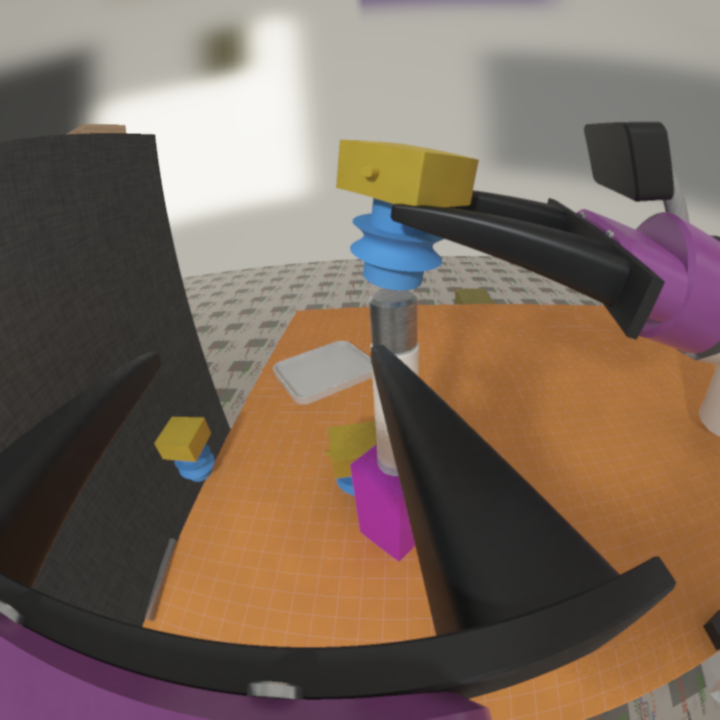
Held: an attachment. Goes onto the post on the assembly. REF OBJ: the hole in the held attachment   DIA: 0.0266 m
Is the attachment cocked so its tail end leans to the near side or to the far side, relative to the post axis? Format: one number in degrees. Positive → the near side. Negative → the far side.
7
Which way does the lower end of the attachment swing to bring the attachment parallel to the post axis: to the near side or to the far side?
Near side
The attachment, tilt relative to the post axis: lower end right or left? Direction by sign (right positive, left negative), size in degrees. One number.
-10
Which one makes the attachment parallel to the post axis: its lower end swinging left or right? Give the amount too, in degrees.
10° right
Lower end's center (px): [392, 277]
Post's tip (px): [392, 295]
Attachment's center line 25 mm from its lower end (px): [399, 231]
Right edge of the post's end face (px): [413, 294]
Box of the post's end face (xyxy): [372, 288, 413, 302]
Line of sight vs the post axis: 70°
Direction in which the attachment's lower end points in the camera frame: [-0.09, 0.78, 0.62]
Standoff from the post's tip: 9 mm
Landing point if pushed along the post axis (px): [393, 293]
